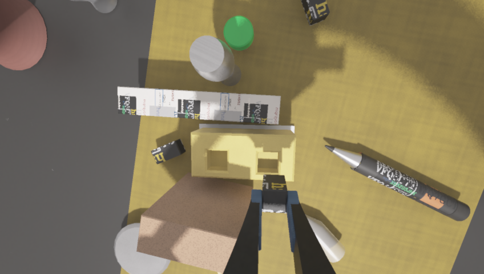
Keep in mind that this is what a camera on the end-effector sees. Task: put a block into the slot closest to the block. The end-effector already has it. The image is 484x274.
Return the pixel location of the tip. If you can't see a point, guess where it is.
(273, 184)

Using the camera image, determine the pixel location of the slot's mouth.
(268, 163)

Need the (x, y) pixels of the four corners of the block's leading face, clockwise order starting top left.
(264, 175), (283, 175), (282, 193), (264, 192)

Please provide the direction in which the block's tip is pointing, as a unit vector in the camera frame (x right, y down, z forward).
[0.12, -0.16, 0.98]

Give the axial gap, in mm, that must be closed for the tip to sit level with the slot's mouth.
Can't tell exactly when looking along the axis: probably 15 to 36 mm. A look from the side would help.

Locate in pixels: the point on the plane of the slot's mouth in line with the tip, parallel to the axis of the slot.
(272, 173)

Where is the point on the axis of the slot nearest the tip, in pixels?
(268, 171)

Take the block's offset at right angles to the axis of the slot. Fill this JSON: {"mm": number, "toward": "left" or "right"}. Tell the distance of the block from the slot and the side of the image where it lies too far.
{"mm": 2.5, "toward": "right"}

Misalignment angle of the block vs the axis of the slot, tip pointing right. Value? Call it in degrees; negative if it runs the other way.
1.6

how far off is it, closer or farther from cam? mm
farther, 9.7 mm

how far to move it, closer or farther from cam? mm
closer, 9.7 mm

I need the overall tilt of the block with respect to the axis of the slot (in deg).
1.8
